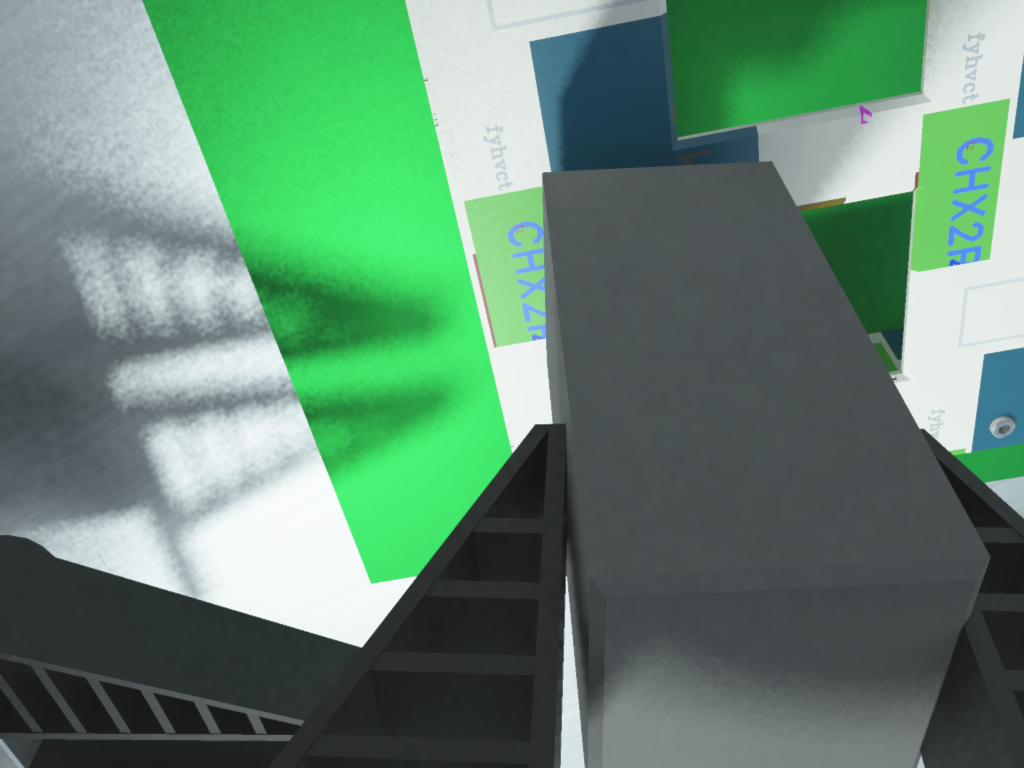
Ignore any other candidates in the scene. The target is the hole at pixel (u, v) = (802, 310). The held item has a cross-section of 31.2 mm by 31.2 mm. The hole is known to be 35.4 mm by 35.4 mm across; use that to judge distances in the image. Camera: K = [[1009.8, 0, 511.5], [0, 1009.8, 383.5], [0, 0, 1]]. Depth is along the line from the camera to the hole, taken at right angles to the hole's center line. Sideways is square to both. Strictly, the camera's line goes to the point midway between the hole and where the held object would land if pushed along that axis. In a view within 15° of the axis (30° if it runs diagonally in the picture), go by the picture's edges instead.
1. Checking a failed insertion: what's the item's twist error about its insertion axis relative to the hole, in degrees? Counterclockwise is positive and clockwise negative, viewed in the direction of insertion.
-8°

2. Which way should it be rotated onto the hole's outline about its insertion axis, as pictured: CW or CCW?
CCW

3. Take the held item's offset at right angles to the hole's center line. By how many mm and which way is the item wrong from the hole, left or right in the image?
17.9 mm left

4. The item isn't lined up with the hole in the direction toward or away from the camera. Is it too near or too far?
Too near

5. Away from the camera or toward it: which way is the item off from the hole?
toward
